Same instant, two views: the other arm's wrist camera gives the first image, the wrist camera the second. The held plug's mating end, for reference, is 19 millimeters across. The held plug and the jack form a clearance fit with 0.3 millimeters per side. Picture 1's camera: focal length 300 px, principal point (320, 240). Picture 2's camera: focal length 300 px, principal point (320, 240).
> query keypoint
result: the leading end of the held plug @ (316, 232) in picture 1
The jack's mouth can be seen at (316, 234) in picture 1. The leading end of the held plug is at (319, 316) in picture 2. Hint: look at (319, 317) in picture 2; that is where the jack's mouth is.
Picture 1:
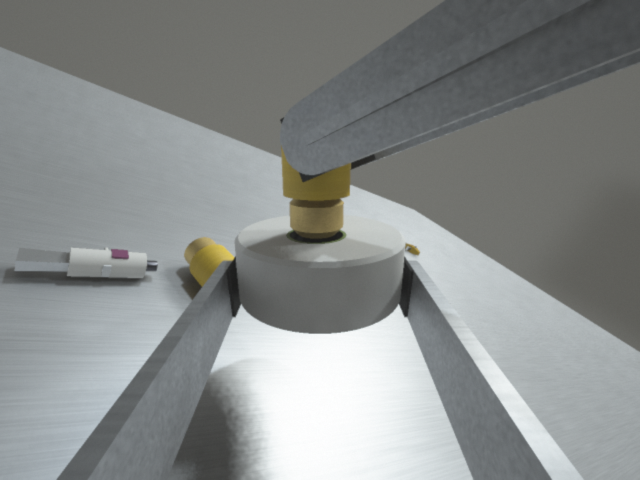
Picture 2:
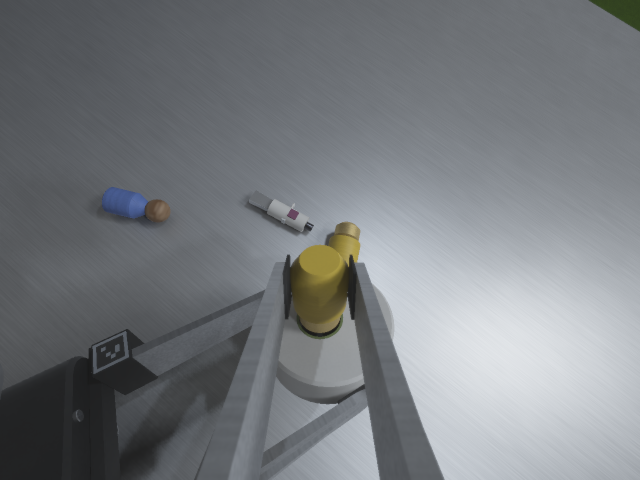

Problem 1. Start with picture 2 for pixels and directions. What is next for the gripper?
It's lined up and straight, so guide it straight in.
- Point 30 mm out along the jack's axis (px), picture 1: (316, 147)
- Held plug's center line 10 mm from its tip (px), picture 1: (316, 205)
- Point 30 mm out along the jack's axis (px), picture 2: (319, 277)
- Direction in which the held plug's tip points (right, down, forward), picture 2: [0.00, 0.71, 0.71]
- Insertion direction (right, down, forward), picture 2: [0.00, 0.71, 0.71]
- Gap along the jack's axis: 0.6 mm
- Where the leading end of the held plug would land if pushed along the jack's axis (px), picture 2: (319, 317)
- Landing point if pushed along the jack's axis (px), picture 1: (316, 234)
